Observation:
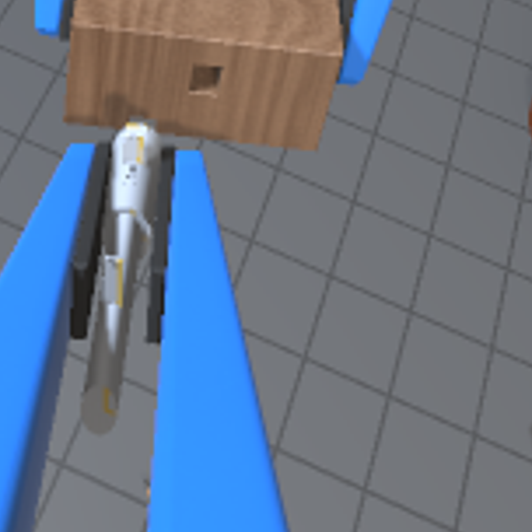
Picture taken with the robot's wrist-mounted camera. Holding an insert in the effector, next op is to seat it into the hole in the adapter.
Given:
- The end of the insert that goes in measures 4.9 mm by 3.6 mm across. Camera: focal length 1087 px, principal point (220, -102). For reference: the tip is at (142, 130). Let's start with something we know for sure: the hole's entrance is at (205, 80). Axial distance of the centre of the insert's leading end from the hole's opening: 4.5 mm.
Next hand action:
Tilt the insert's tail end 5.3 deg to the far side, pivoting on its tip. Twist it 4.1 deg clockwise, as seen from its tail end. Move the insert 8.4 mm right and 6.4 mm to the near side. Then guide it straight in.
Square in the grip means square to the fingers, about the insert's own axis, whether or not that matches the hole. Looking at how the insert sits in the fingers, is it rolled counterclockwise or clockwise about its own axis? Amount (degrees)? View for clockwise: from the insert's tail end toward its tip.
Can't tell exactly from this view: somewhere between 9.0 deg clockwise and 24.0 deg counterclockwise. A closer look or another angle would help.
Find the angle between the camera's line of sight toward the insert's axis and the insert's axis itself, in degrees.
41.5 deg
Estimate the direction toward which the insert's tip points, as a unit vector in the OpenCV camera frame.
[0.04, -0.48, 0.87]
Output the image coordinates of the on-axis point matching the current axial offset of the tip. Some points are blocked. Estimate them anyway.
(204, 102)
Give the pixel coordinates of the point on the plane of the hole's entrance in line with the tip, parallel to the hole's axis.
(144, 107)
